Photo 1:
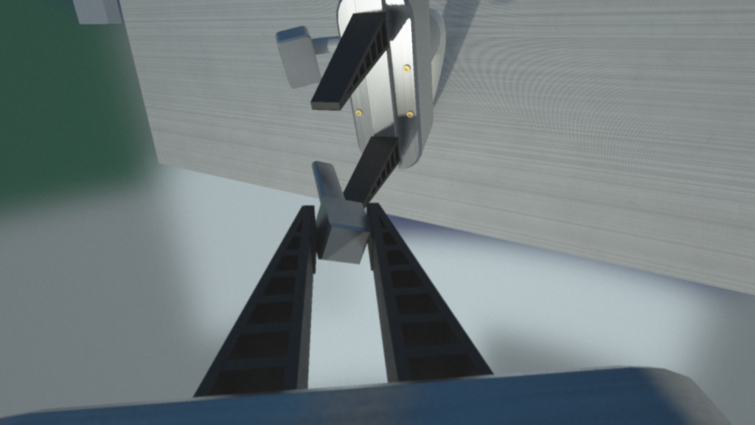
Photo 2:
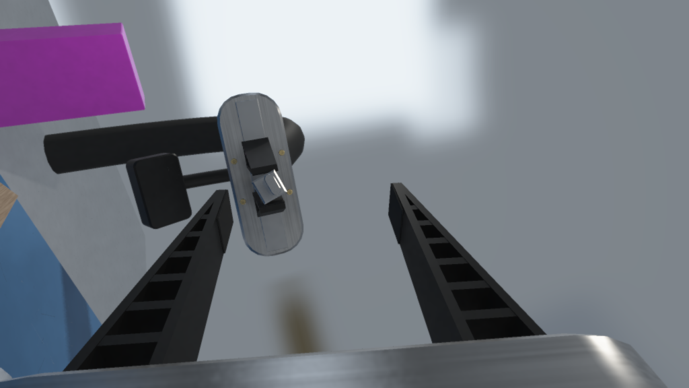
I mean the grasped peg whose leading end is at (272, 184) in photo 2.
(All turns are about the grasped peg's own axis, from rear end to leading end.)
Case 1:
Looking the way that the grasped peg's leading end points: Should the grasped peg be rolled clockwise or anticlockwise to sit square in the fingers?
anticlockwise

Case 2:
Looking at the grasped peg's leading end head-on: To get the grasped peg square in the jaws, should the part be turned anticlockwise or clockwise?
clockwise

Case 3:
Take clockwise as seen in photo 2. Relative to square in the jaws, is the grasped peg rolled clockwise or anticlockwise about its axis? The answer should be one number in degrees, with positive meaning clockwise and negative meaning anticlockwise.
-18

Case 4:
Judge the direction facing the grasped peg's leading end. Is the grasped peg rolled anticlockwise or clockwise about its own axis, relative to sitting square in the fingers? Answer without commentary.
anticlockwise
